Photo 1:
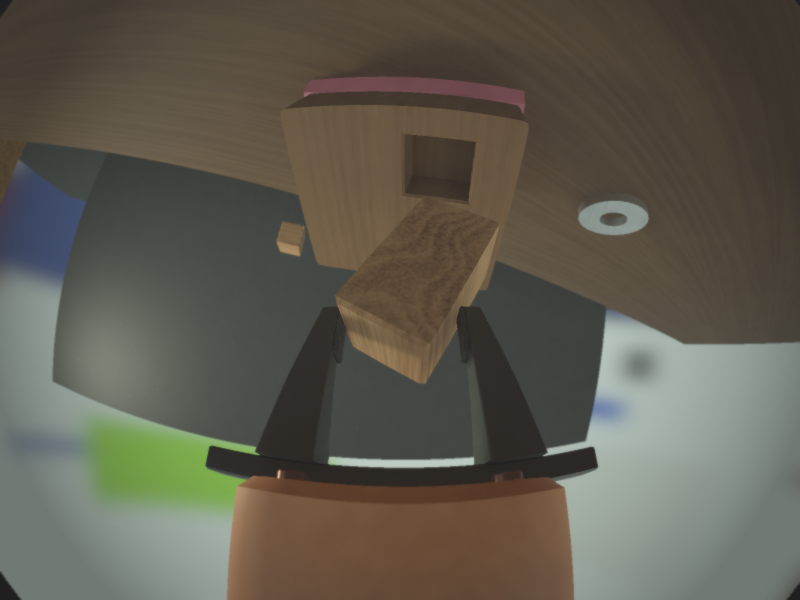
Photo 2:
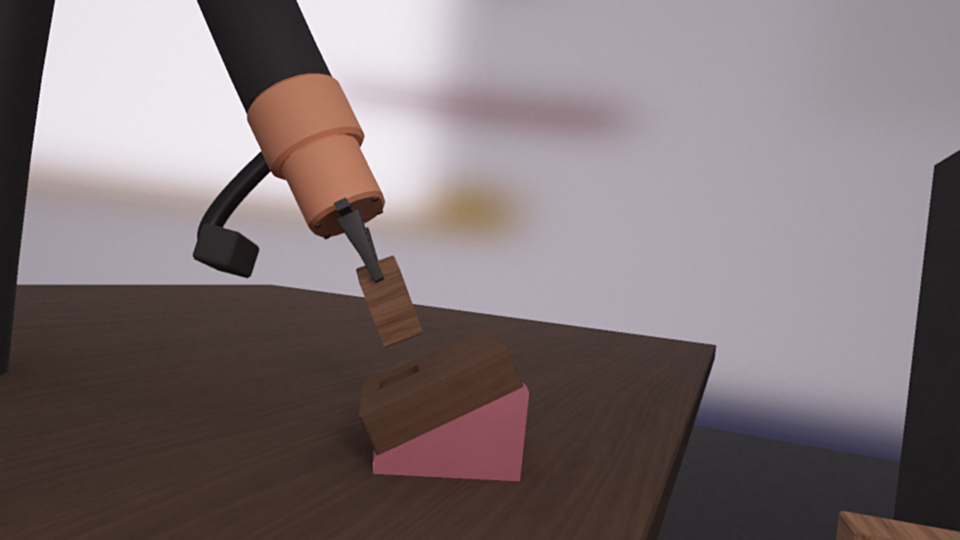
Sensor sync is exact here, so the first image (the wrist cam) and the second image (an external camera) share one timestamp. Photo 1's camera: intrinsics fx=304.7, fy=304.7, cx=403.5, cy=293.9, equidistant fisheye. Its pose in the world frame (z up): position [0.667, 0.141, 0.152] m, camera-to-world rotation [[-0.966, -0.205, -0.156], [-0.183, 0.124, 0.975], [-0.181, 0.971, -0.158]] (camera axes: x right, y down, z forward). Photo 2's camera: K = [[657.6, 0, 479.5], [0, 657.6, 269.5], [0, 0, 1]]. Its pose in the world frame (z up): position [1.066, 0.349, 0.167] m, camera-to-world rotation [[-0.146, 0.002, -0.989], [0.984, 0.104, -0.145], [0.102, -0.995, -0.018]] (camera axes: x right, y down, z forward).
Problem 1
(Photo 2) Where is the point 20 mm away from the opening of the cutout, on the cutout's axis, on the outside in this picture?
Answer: (385, 348)
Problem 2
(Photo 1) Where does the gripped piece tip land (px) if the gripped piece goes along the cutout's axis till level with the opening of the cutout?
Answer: (463, 200)
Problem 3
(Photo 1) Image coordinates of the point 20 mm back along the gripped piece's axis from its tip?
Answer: (433, 273)
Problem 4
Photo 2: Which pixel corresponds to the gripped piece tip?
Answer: (401, 332)
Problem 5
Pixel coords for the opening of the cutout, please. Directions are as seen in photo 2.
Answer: (398, 376)
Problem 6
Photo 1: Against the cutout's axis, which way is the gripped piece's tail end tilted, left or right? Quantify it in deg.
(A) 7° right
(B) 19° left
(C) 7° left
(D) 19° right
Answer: B
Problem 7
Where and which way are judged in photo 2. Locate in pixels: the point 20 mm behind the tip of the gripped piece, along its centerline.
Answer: (391, 307)
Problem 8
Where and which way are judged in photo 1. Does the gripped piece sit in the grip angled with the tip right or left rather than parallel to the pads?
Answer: right
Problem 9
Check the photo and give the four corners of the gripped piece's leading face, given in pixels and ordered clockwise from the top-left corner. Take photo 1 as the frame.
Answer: (429, 198), (496, 222), (484, 271), (427, 248)
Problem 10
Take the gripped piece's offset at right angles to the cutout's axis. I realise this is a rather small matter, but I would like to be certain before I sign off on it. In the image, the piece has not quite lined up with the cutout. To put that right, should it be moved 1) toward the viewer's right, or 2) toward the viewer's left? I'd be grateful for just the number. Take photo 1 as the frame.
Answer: 2
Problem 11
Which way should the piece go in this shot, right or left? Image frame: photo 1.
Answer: It should go left.
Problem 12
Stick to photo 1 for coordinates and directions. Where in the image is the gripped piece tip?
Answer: (458, 236)
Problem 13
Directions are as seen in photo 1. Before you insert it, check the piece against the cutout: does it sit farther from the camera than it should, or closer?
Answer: Farther
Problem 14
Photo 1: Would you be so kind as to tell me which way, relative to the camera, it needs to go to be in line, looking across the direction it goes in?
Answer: Toward the camera
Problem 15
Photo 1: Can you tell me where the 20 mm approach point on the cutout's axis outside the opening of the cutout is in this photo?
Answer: (430, 195)
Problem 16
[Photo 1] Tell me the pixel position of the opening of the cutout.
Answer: (438, 169)
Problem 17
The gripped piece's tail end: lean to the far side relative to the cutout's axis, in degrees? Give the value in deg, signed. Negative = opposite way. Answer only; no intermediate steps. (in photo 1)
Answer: 5
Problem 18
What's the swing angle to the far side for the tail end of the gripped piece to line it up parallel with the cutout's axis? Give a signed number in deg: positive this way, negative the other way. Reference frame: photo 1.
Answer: -5
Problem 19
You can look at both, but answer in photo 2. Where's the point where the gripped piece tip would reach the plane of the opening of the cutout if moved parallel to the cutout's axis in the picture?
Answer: (415, 364)
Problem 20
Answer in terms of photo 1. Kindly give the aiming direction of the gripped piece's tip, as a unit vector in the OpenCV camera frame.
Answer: [0.51, -0.70, 0.49]
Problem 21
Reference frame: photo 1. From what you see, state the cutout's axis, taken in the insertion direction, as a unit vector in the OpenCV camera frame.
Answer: [0.21, -0.76, 0.62]
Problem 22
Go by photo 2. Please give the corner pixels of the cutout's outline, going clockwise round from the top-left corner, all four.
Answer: (379, 380), (416, 363), (418, 371), (378, 389)
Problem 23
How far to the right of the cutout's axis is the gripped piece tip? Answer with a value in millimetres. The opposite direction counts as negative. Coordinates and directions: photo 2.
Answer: 13.5
